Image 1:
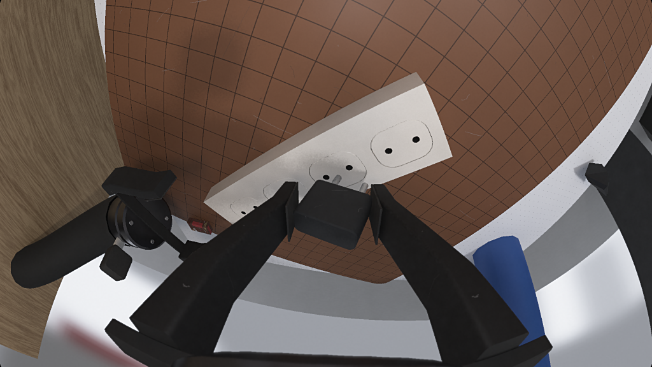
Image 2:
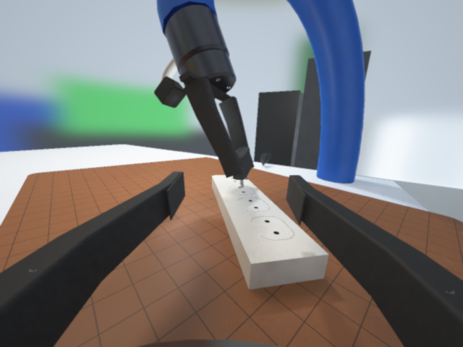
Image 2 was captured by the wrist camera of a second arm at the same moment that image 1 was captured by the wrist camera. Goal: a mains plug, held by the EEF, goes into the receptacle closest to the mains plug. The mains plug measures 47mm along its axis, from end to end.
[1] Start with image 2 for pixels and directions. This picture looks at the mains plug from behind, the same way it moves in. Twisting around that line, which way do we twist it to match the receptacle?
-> Counterclockwise.
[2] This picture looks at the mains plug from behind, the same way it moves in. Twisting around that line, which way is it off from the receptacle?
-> Clockwise.
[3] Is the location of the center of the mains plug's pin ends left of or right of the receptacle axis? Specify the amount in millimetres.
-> Right, 3.4 mm
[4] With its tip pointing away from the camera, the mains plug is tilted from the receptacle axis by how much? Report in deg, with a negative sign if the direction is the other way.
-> +15.7
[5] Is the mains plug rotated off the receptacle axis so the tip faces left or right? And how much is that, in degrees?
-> Right, 10.3 deg
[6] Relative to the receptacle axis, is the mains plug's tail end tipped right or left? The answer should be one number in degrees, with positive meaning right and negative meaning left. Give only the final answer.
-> -10.3
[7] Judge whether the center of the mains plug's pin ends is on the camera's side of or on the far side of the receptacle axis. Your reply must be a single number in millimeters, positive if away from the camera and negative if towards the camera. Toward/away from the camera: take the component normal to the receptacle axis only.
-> +9.9
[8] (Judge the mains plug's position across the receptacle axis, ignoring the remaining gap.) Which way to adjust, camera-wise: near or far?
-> Near.
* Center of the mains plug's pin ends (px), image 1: (352,180)
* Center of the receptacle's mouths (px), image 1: (337,172)
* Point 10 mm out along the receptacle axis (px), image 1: (336,182)
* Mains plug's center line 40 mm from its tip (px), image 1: (328,222)
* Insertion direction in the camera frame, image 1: [0.11, -0.71, 0.69]
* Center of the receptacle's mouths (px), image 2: (241,189)
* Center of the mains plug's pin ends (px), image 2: (244,183)
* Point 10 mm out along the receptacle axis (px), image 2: (242,182)
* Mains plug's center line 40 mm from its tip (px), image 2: (240,157)
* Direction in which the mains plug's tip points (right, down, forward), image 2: [0.17, 0.86, 0.48]
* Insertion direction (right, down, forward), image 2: [-0.04, 0.97, 0.25]
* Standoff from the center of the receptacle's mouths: 6.6 mm
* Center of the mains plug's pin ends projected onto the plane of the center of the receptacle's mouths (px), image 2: (244,187)
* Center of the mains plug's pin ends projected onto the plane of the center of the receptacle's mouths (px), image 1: (352,174)
